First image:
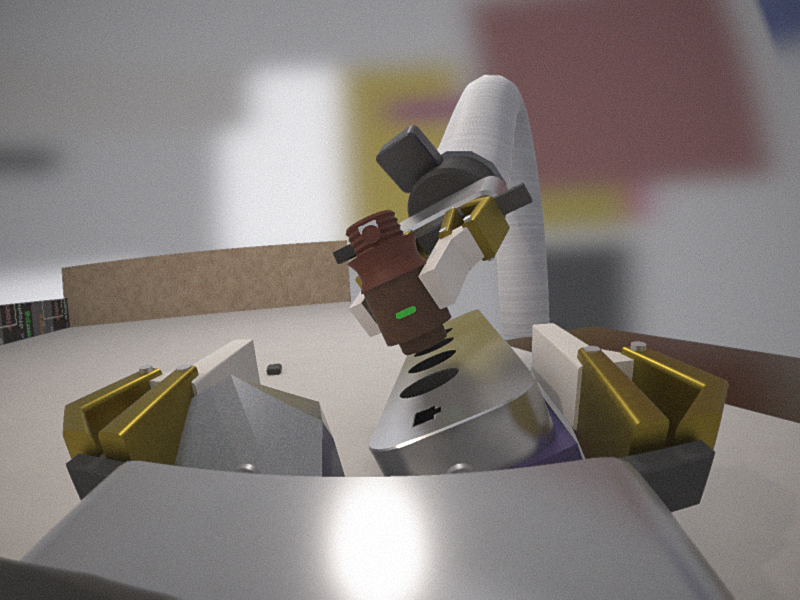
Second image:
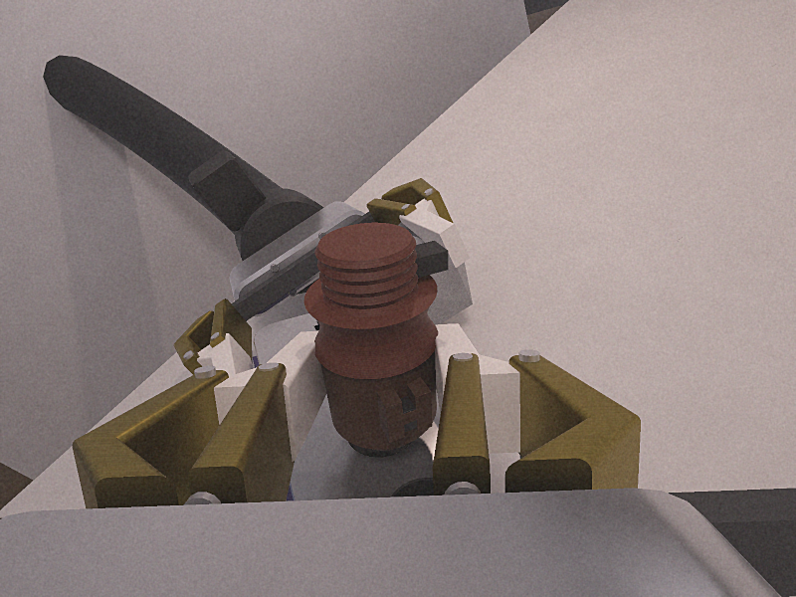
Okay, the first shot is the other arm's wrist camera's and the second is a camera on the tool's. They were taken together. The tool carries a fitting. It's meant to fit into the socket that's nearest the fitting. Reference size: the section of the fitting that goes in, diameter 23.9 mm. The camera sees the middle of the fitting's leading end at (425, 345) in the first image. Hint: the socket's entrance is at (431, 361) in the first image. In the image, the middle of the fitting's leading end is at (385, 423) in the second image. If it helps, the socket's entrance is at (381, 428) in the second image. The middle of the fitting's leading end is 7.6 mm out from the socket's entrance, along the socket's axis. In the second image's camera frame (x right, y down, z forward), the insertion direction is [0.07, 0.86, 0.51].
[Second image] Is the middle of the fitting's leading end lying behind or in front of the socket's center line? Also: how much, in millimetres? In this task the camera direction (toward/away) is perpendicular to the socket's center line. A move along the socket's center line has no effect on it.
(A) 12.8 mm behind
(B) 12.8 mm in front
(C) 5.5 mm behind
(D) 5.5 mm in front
D
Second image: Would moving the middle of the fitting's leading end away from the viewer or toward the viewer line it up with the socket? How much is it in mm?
away, 5.5 mm
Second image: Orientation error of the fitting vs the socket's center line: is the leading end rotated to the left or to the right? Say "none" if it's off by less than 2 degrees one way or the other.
none
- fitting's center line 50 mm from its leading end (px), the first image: (383, 253)
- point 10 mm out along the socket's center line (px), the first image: (423, 342)
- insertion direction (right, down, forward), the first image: [0.42, 0.91, 0.04]
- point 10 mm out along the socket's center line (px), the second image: (378, 407)
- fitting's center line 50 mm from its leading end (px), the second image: (371, 297)
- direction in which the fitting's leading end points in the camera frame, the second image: [0.07, 0.86, 0.51]
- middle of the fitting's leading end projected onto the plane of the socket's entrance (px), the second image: (387, 439)
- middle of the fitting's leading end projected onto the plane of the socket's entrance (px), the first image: (432, 358)
